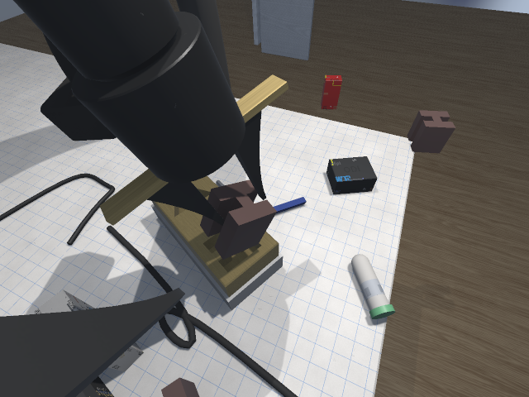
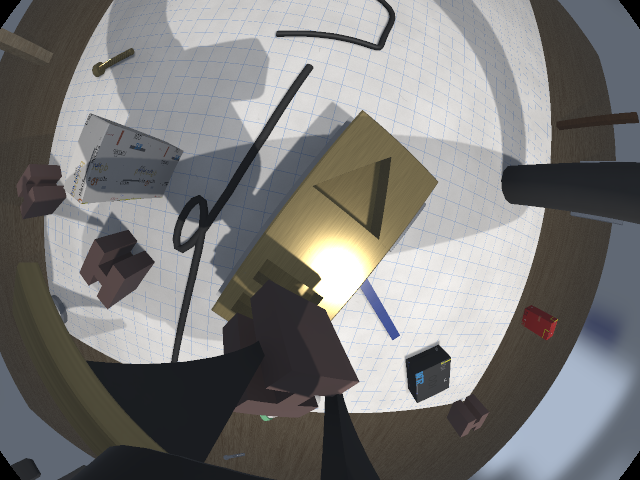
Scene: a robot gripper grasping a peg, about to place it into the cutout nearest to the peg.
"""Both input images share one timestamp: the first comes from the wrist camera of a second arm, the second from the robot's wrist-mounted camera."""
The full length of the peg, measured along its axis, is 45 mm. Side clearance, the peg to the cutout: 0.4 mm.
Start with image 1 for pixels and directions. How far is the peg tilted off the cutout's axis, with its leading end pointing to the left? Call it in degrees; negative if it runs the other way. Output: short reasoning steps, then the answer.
Leading end at [229, 234]
30 mm back along its center line: [239, 213]
If it were straight, that would be at [224, 215]
The difference has a component of 14.7 px to the right
At about 1.23 px/mm, that's 14.7 / 1.23 = 12.0 mm
Its tail end leans asin(12.0 / 30) = 24° that way, so its leading end points to the left
Answer: 24
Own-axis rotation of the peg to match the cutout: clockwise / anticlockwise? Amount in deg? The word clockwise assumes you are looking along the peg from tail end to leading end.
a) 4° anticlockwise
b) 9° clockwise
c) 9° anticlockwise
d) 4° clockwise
a
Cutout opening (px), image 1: [232, 244]
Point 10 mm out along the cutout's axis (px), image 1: [230, 239]
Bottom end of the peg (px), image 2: [274, 319]
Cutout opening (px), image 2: [276, 304]
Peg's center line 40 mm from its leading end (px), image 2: [292, 388]
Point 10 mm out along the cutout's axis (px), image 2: [275, 312]
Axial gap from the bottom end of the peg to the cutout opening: 17.6 mm
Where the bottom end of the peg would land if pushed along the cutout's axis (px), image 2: [276, 304]
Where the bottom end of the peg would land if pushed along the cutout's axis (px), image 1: [232, 244]
